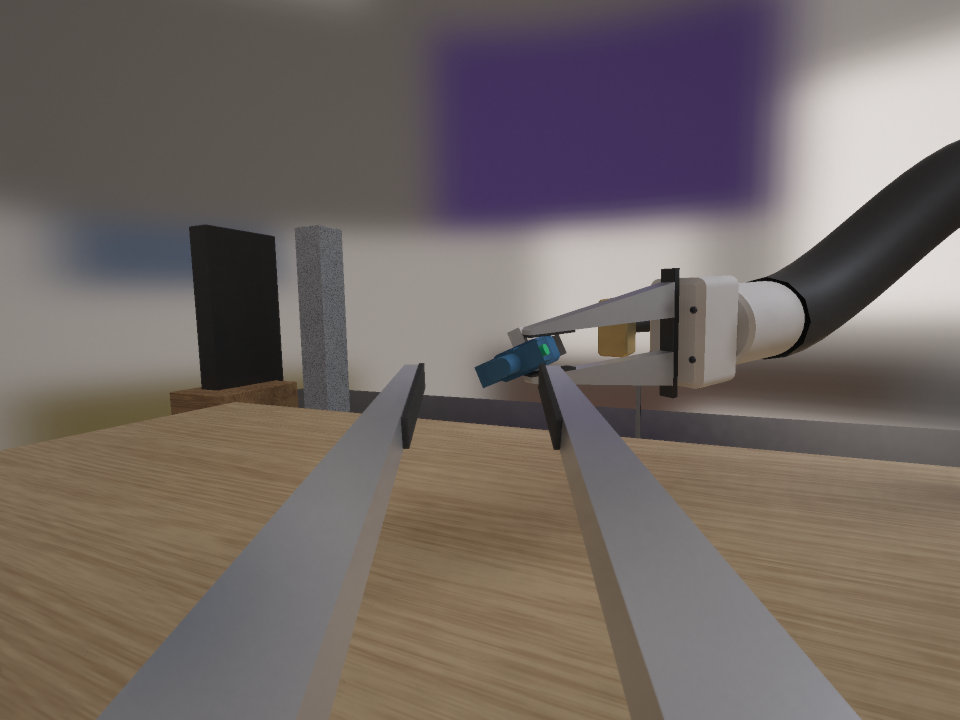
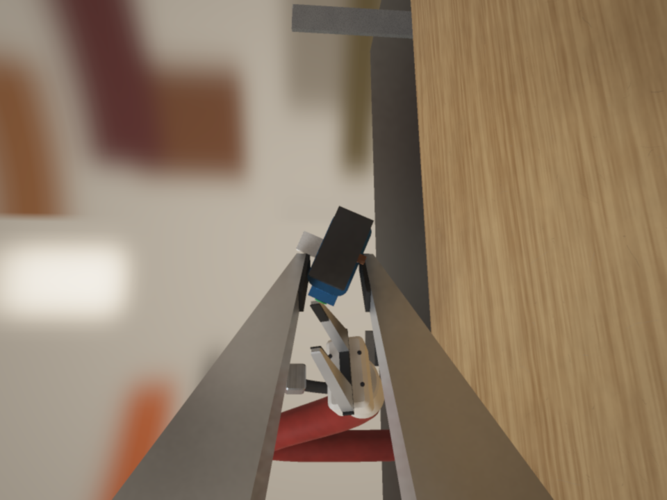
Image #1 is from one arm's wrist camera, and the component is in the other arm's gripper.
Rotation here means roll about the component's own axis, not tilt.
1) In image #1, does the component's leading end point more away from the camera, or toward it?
toward
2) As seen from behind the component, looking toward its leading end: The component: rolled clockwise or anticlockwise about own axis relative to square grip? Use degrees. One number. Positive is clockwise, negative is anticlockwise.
23
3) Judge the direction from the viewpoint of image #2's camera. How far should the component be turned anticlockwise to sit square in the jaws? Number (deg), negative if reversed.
23
